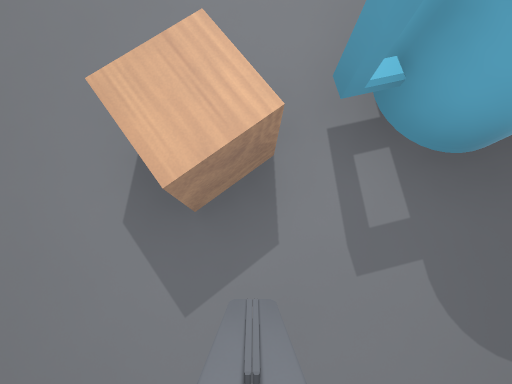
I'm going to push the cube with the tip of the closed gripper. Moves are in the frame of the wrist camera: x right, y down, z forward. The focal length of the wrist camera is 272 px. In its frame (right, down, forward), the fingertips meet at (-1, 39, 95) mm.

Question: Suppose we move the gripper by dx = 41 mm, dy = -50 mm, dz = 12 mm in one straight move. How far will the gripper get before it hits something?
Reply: All the way

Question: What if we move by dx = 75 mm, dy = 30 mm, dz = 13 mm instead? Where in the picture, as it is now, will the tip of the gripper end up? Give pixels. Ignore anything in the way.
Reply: (442, 366)

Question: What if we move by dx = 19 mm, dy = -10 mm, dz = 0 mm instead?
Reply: (306, 274)
